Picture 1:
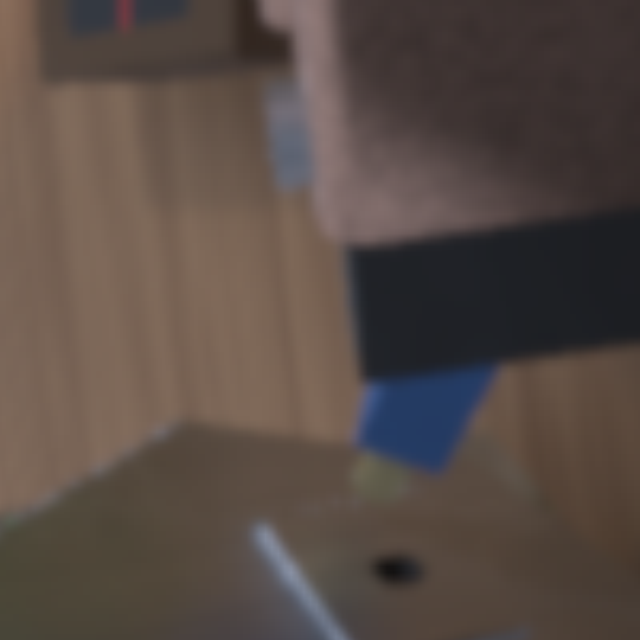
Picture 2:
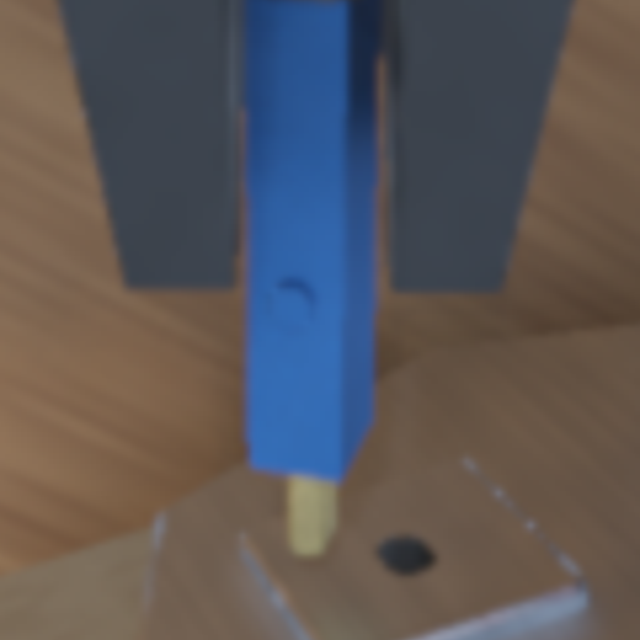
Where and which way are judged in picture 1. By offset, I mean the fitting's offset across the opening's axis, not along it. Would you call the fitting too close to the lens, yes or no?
No
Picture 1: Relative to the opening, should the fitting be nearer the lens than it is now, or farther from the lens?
Nearer
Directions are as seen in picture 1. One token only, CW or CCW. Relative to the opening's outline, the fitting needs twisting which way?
CCW
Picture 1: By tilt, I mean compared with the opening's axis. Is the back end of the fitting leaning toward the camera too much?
Yes
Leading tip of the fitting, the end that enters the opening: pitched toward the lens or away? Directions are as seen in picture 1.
Away
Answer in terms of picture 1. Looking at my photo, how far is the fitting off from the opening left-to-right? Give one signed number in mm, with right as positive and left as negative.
-4 mm
